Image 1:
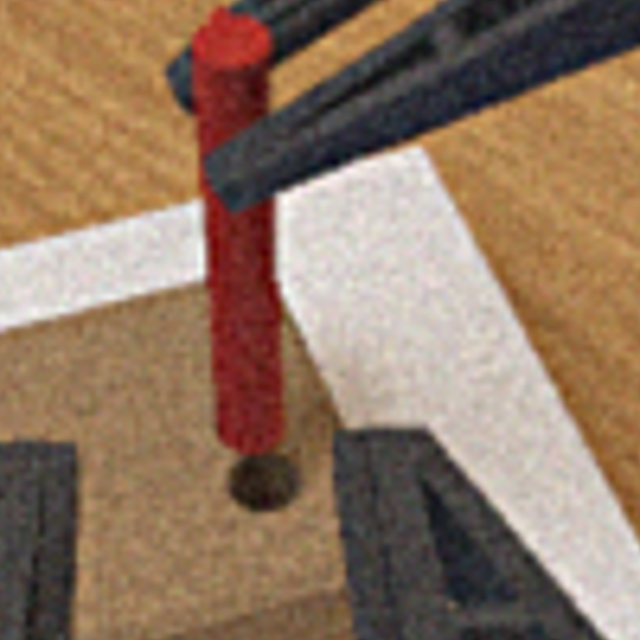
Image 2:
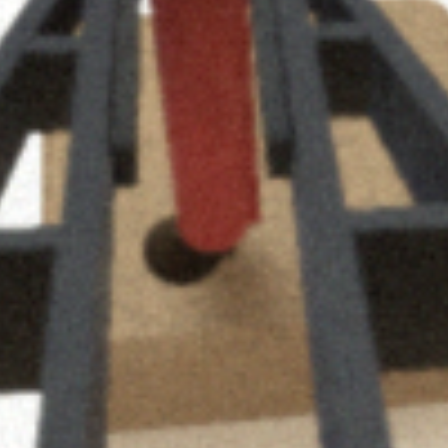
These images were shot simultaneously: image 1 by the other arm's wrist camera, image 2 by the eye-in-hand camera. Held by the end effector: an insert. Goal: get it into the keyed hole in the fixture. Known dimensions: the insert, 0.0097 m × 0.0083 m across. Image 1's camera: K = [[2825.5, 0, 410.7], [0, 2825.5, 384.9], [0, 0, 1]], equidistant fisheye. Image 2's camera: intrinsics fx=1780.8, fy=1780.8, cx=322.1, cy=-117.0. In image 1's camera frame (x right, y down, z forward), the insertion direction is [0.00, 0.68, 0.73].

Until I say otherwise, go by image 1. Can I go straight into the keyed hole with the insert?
Not yet. Move the insert 0.1 cm right and 0.4 cm toward the camera. Then slide it straight in.
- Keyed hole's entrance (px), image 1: (265,481)
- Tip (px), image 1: (250,429)
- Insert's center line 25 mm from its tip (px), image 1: (243,284)
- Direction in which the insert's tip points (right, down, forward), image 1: [-0.01, 0.66, 0.75]
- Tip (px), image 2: (213,220)
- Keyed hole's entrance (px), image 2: (182,249)
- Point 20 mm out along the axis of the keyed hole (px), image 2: (175,160)
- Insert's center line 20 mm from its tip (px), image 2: (204,127)
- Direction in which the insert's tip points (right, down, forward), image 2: [0.00, 0.64, 0.76]
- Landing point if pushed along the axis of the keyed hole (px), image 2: (214,244)
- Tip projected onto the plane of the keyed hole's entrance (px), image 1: (252,460)

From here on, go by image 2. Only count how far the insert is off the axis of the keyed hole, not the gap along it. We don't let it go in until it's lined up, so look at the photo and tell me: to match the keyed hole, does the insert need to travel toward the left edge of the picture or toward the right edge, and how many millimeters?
Toward the left edge, 4 mm

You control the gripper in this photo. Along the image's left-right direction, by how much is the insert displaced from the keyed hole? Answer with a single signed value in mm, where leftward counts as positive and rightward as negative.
-4 mm
